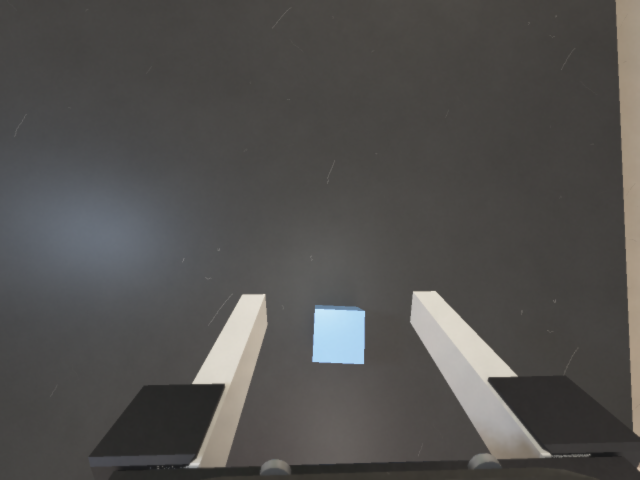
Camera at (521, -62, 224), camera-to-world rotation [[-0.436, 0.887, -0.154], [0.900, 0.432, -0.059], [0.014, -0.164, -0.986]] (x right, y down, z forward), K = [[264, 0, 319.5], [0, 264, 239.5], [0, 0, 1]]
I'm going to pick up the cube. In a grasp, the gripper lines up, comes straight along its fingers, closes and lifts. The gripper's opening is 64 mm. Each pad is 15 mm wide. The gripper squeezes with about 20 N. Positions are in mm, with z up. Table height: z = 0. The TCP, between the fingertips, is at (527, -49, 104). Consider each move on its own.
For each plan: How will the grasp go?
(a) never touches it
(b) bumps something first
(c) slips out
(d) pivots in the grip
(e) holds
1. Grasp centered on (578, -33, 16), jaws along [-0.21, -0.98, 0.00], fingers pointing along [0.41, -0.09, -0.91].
c
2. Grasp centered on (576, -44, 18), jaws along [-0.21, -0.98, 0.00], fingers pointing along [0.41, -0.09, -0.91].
c
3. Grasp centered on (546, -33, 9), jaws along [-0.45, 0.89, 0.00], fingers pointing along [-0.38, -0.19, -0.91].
e
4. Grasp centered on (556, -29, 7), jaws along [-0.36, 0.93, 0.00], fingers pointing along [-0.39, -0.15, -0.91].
e
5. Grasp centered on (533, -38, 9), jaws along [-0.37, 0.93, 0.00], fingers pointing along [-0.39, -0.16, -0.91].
e
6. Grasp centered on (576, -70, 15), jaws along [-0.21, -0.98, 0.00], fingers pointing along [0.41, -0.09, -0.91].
b
